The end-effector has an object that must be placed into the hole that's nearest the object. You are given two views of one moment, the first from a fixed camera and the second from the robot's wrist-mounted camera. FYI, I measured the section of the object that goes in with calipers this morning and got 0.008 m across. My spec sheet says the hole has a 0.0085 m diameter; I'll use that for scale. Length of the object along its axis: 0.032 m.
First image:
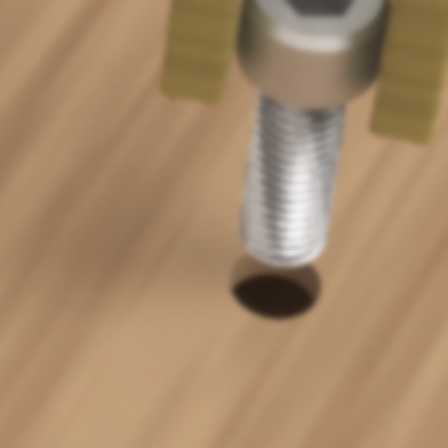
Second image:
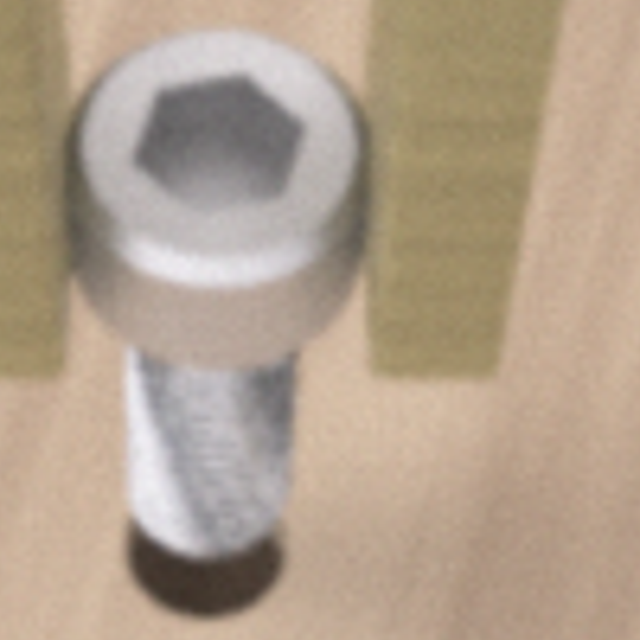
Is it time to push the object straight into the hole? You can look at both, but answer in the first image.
Yes. It's lined up and straight, so slide it straight in.
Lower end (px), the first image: (281, 235)
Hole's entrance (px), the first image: (275, 283)
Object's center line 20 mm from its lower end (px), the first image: (304, 85)
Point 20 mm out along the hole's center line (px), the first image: (298, 138)
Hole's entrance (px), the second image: (206, 544)
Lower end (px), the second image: (209, 487)
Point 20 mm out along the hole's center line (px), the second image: (208, 361)
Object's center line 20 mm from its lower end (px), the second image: (215, 287)
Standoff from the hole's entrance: 6.8 mm
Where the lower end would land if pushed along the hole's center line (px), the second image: (208, 544)
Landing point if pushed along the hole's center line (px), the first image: (273, 283)
